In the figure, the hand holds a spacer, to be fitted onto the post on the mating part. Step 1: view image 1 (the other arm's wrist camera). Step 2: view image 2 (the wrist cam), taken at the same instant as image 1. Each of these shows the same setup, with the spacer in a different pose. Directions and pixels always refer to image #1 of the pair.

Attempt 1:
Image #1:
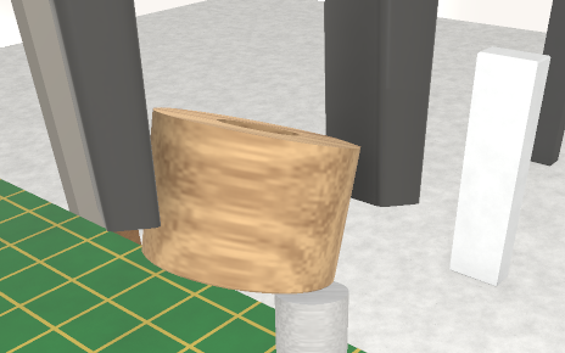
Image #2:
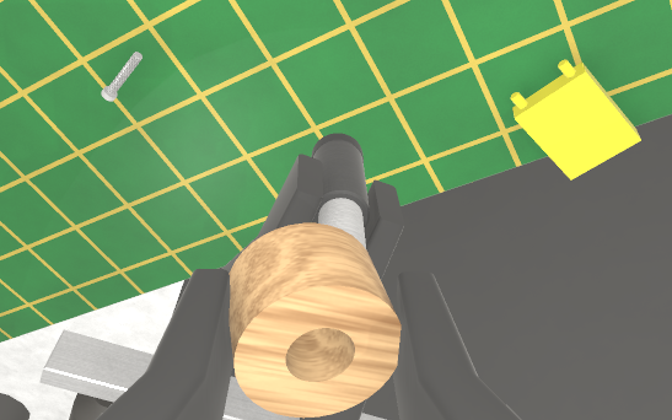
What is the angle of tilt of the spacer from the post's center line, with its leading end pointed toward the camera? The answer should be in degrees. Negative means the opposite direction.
3.3
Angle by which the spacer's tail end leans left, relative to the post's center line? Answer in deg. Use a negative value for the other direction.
-10.5
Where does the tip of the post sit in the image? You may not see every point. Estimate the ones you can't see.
[311, 291]

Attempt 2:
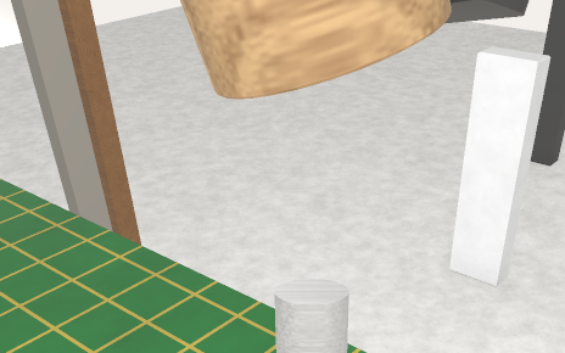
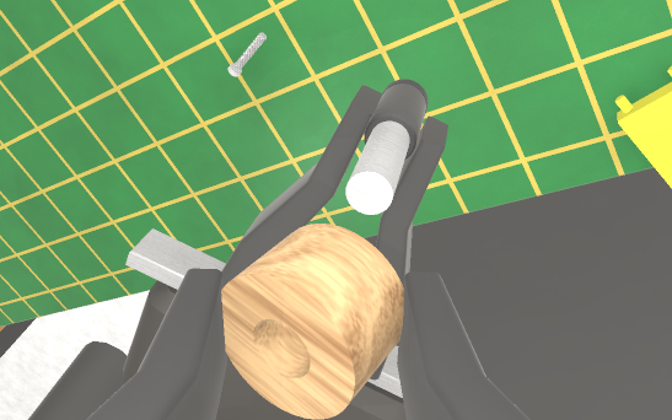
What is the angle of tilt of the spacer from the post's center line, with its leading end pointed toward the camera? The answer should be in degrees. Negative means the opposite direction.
-10.0
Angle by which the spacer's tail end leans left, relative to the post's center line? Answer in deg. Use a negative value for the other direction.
17.1
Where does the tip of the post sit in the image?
[311, 291]

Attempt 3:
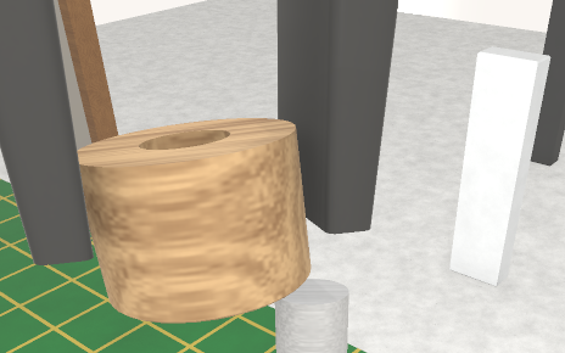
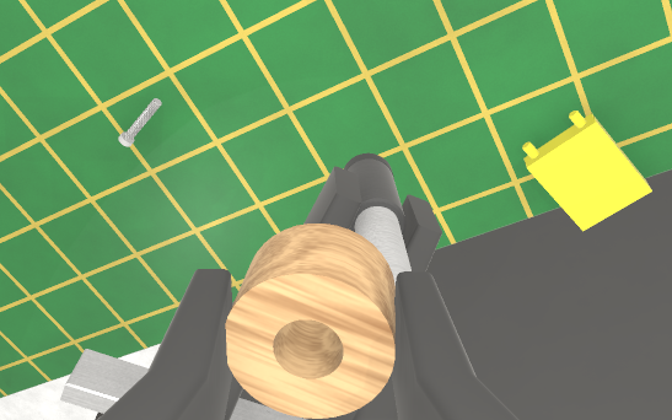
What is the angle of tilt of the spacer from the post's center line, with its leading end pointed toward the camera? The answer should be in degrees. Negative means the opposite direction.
-2.1
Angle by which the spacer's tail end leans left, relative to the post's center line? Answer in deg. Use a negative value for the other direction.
6.0
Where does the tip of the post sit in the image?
[311, 291]

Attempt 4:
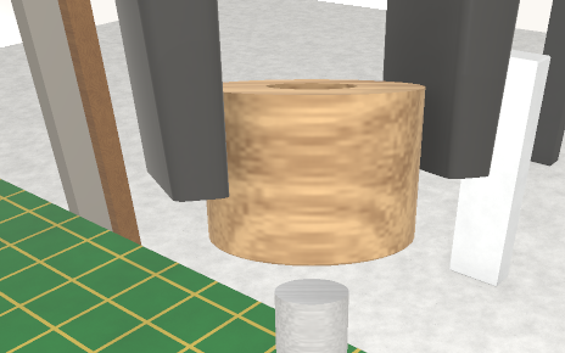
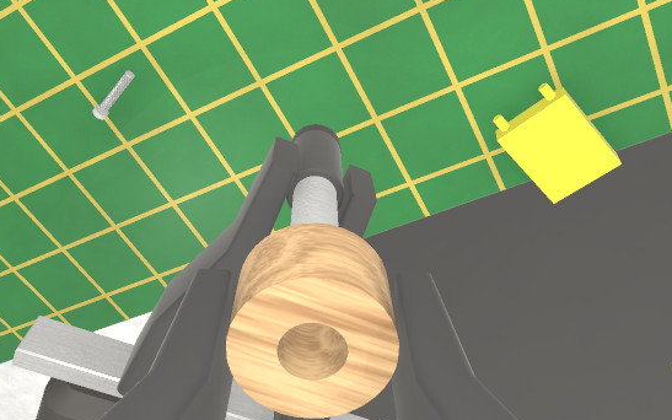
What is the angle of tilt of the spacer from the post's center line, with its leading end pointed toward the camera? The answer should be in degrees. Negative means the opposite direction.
0.0
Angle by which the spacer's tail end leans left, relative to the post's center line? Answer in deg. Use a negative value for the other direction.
0.0
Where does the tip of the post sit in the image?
[311, 291]

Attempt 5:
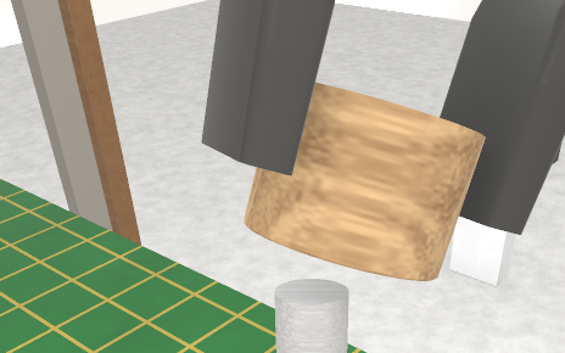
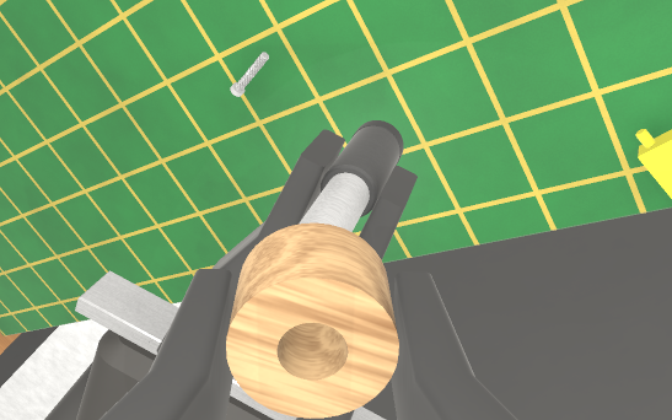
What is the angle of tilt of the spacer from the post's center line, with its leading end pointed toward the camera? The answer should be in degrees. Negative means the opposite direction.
8.0
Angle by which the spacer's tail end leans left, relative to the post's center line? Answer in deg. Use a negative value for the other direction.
-15.1
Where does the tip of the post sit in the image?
[311, 291]
